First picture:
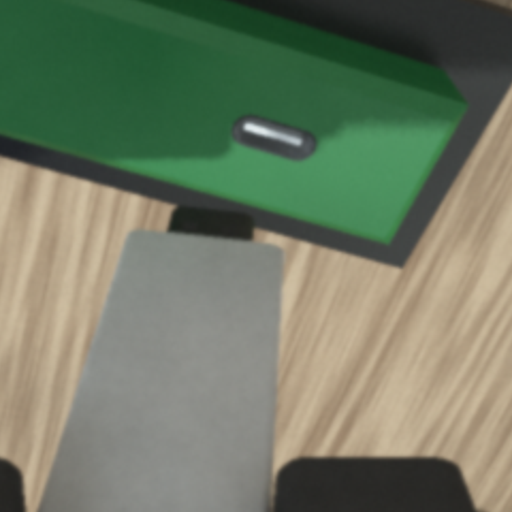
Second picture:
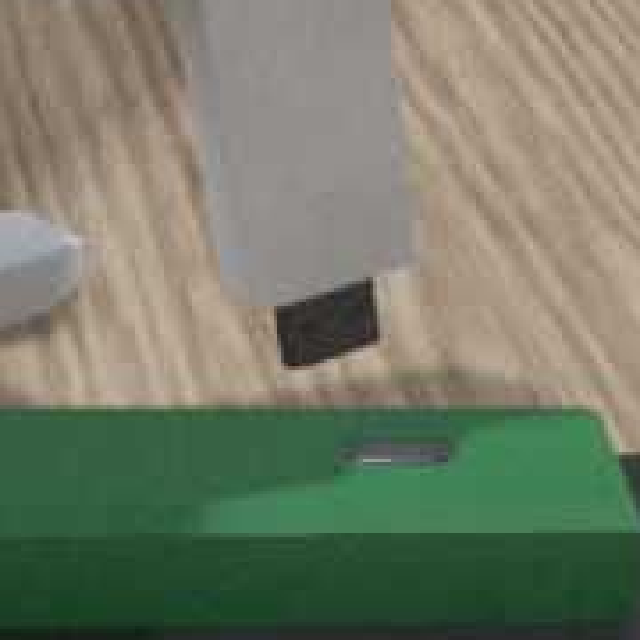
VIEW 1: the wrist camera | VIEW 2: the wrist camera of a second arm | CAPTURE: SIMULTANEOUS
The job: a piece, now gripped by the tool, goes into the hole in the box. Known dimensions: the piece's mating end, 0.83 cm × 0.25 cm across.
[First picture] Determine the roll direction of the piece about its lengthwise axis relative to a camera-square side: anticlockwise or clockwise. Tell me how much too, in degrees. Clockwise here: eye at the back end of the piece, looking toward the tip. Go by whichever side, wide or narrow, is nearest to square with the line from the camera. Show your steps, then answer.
Across its tip, its midline runs from (171, 213) to (254, 222)
Square to the camera, that would run from (172, 209) to (254, 226)
So it's rolled about 7° anticlockwise
=> Anticlockwise, 7°
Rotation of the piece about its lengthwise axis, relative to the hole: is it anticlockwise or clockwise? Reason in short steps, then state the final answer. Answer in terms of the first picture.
Across its tip, its midline runs from (171, 213) to (254, 222)
Matched to the hole, that would run from (174, 203) to (251, 233)
So it's rolled about 19° anticlockwise
=> Anticlockwise
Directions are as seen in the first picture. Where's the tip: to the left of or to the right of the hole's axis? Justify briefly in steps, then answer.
Tip at (212, 218), hole at (274, 138)
Gap along the axis ≈ 11.4 mm
Pushed straight in, it lands at (205, 155)
Its miss has a component of 70.3 px to the left
Scale that way ≈ 9.12 px/mm
Offset = 70.3 / 9.12 = 7.7 mm
=> Left
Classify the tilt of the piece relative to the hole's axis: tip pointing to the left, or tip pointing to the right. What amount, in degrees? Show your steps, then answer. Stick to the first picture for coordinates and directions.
Tip at (212, 218)
30 mm back along its center line: (163, 486)
If it were straight, that would be at (243, 491)
The difference has a component of 77.3 px to the left
At about 14.93 px/mm, that's 77.3 / 14.93 = 5.2 mm
Its back end leans asin(5.2 / 30) = 10° that way, so its tip points to the right
=> Right, 10°
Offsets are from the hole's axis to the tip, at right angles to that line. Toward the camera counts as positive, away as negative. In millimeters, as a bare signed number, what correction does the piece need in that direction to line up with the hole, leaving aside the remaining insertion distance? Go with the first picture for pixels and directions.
0.8
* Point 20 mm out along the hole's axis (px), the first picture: (304, 256)
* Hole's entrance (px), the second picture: (397, 451)
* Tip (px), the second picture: (331, 351)
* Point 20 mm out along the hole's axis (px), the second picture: (410, 226)
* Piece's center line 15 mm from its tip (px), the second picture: (306, 176)
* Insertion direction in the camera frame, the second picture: [-0.05, 0.81, 0.58]
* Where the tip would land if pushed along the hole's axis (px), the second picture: (326, 479)
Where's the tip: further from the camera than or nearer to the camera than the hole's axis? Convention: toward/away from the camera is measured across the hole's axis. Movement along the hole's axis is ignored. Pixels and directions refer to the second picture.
Nearer
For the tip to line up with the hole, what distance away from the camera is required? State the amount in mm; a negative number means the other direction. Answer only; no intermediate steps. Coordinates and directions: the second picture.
5.2
